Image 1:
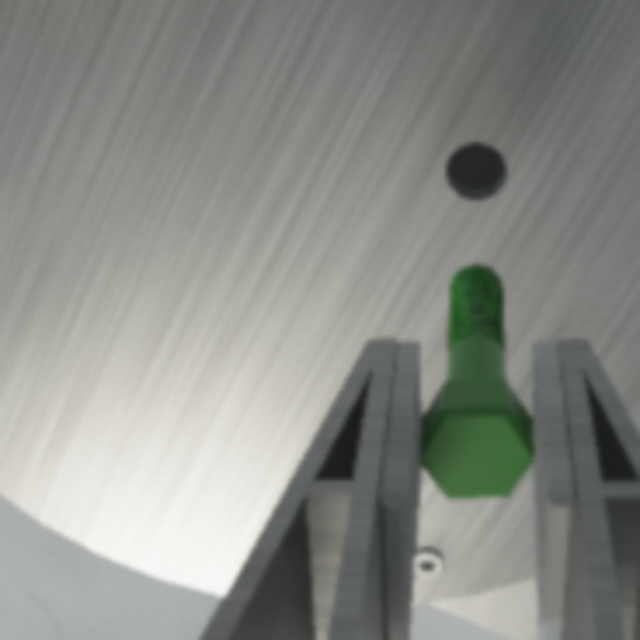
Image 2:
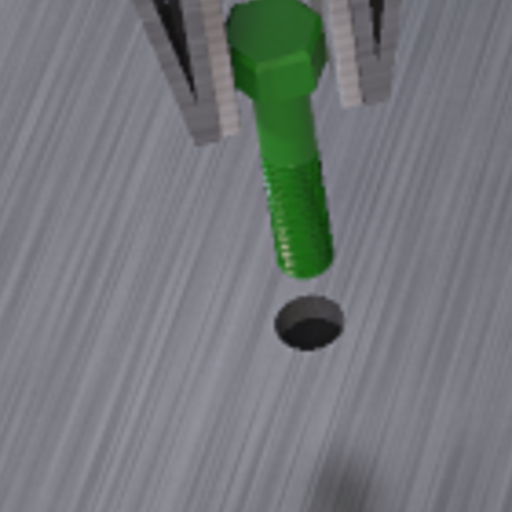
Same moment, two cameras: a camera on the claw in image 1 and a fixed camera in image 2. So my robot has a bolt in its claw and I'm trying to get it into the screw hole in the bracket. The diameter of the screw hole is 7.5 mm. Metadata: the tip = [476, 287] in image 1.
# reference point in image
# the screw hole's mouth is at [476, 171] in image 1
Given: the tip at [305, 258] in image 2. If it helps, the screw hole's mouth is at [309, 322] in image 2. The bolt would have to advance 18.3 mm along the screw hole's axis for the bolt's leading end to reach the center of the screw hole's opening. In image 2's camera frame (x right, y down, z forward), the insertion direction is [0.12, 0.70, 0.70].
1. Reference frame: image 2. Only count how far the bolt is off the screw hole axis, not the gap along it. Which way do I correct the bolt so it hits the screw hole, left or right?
left
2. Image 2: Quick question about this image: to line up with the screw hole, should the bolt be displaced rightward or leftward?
It should be displaced leftward.
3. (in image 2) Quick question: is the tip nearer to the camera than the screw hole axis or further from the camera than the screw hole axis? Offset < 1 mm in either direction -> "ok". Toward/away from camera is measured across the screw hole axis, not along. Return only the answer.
Nearer
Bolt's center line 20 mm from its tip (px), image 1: [476, 375]
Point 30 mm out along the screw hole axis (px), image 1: [477, 275]
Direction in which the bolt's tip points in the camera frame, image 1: [0.11, -0.45, 0.88]
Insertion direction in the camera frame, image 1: [0.11, -0.45, 0.88]
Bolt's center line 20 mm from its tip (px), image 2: [285, 127]
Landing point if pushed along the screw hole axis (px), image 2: [323, 371]
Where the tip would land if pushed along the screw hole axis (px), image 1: [475, 223]
